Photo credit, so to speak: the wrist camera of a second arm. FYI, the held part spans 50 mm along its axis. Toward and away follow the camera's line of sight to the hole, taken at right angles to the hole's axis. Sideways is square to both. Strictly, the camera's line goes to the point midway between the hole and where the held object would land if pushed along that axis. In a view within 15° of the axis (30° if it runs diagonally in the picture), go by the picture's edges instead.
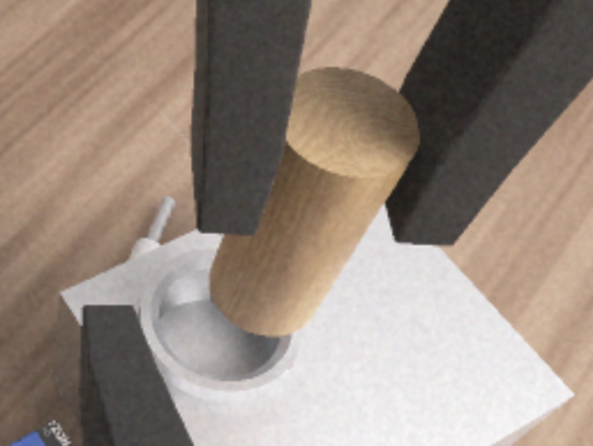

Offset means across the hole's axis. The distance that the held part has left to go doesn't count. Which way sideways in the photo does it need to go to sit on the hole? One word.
left
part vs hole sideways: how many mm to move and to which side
5 mm, left
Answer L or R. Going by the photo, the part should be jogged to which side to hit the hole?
L
